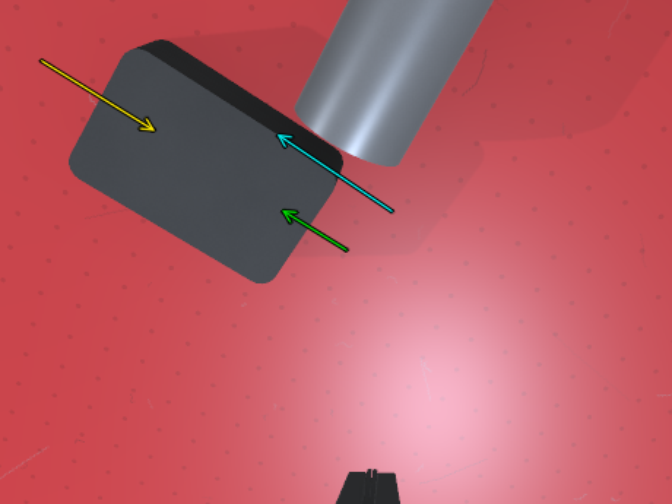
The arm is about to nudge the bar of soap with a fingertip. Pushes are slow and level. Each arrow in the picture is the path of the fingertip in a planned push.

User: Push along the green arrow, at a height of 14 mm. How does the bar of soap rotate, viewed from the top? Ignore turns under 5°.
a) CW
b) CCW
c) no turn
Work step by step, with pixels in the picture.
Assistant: The push goes from (346, 250) to (283, 211).
In the picture, it goes mostly left.
The center of mass is at (211, 163).
The push's line passes through the center of mass.
Pushing left, through the center of mass, slides it with almost no turn.
Answer: c
